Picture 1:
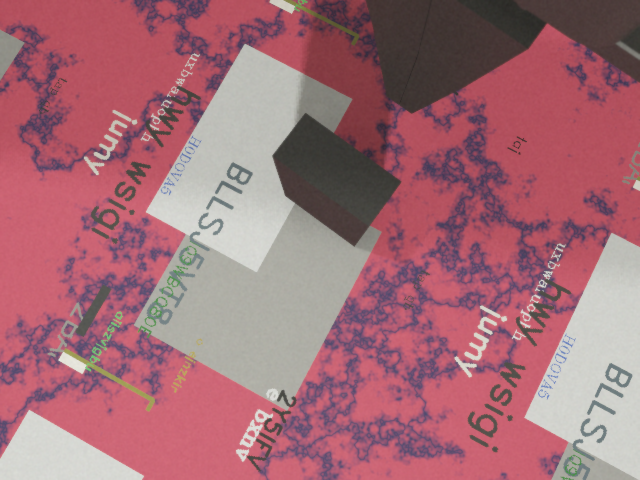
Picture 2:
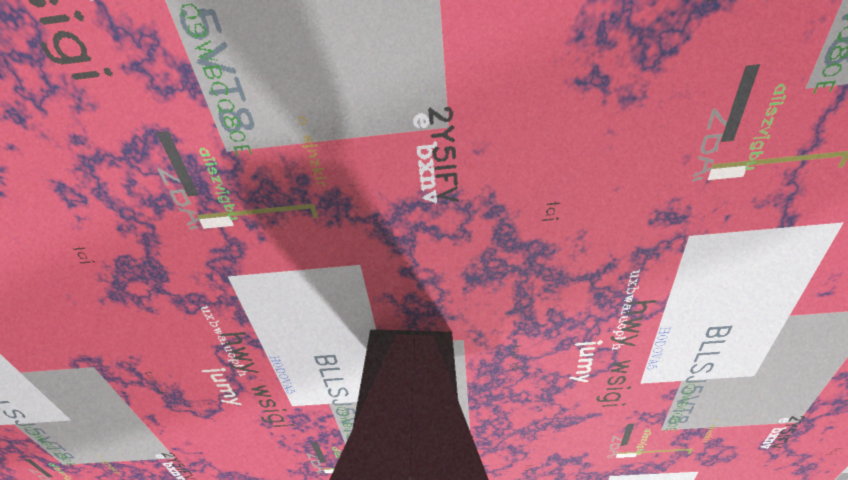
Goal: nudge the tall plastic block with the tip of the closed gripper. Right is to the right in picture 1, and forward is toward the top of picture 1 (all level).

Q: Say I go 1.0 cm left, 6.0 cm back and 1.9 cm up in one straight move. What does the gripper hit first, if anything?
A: The tall plastic block
